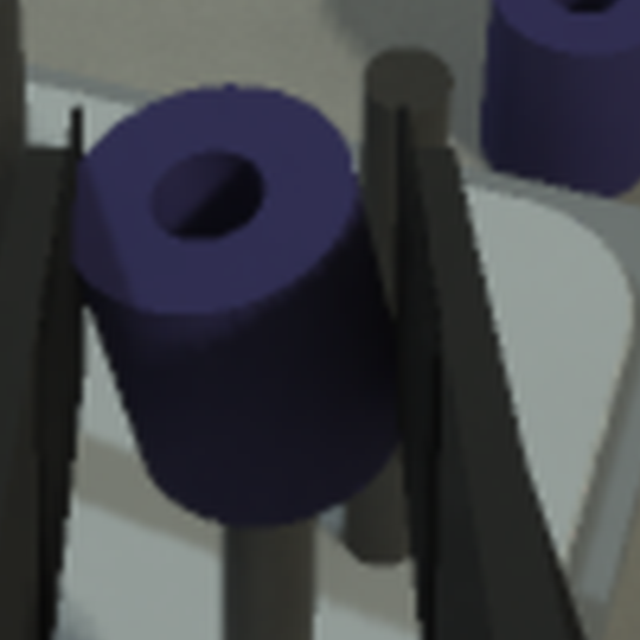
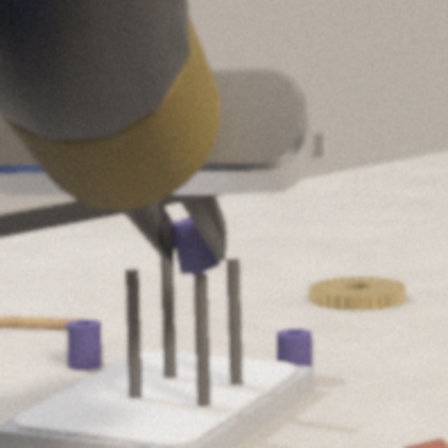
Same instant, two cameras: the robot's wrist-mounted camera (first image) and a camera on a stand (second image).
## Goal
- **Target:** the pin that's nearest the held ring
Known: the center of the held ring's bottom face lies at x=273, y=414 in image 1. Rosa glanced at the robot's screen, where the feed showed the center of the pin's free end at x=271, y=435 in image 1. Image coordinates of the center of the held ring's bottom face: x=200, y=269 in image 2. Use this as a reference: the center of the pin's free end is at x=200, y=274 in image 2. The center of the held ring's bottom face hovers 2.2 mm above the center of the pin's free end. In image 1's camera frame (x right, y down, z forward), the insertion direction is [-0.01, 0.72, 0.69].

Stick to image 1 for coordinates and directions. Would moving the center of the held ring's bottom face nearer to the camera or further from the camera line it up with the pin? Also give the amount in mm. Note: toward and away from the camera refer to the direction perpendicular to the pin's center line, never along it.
0.0 mm

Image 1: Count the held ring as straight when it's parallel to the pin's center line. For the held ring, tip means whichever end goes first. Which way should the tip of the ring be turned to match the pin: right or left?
Left

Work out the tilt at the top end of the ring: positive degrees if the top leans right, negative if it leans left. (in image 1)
-11°

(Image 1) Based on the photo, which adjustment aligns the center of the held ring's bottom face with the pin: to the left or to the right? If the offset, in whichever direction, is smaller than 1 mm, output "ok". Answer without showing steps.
ok
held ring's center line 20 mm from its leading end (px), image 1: x=210, y=203
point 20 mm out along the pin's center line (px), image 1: x=275, y=223
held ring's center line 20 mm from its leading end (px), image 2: x=189, y=221
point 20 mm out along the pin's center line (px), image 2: x=199, y=225
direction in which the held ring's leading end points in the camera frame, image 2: [0.22, 0.98, -0.03]
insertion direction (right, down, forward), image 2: [0.03, 1.00, -0.01]
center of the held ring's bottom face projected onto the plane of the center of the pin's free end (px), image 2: x=200, y=274
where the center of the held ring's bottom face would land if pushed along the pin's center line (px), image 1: x=272, y=435
